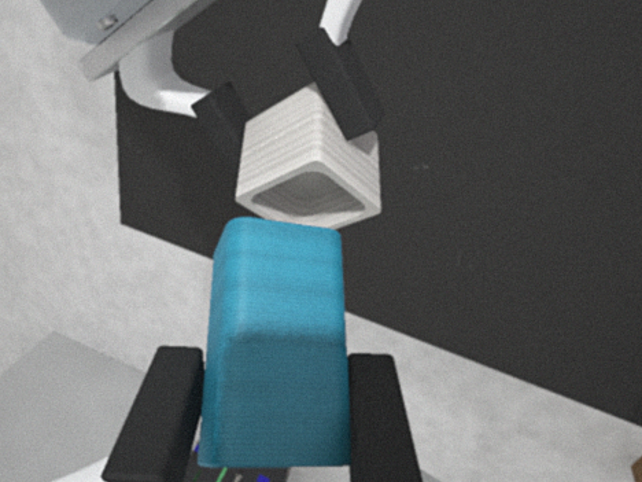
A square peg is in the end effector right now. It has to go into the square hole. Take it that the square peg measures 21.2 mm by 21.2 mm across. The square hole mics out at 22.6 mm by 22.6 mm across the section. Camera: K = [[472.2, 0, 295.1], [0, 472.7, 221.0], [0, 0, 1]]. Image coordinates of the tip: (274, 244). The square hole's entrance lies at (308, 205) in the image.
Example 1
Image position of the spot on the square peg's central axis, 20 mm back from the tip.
(272, 350)
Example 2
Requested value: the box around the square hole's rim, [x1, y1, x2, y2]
[243, 166, 372, 236]
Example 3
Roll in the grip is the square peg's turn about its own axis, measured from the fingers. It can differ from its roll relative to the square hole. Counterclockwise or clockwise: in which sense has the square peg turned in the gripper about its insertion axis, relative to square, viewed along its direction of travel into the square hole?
Clockwise
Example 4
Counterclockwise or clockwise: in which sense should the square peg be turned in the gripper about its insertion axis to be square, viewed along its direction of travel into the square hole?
Counterclockwise
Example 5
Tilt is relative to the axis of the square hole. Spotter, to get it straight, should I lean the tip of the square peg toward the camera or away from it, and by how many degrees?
Away from the camera, 4°
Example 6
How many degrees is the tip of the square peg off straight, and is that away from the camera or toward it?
4°, toward the camera
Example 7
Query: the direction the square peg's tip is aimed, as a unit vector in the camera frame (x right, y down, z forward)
[0.00, -0.90, 0.44]
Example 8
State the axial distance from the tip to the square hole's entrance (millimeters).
21 mm
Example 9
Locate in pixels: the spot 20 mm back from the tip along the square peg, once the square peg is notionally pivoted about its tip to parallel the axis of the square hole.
(266, 348)
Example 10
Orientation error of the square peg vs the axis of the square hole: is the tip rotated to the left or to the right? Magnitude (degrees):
left, 3°
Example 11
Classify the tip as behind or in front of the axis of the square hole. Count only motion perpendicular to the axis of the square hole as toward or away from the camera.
in front
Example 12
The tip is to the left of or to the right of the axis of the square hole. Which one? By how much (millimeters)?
left, 7 mm
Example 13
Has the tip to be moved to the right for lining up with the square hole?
yes
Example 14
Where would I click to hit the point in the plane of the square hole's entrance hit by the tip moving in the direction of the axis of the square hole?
(281, 159)
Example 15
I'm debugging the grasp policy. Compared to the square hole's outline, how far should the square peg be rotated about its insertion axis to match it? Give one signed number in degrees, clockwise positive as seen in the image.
32°
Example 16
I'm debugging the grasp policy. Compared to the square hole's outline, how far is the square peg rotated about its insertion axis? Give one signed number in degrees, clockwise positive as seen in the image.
-32°
